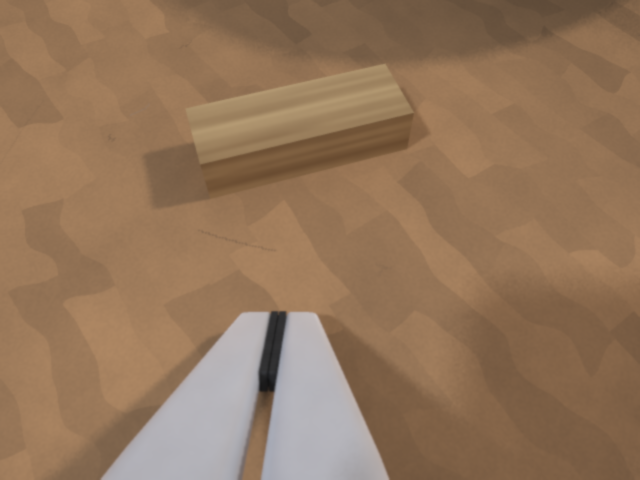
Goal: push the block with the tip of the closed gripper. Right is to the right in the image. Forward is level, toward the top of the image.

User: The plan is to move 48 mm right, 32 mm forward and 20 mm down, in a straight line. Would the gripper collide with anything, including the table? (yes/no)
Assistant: yes

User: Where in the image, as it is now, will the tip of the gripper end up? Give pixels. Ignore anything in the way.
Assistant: (456, 244)

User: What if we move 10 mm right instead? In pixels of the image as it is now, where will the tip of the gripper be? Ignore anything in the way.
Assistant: (323, 318)

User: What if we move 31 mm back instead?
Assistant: (272, 467)

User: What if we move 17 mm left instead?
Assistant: (202, 318)
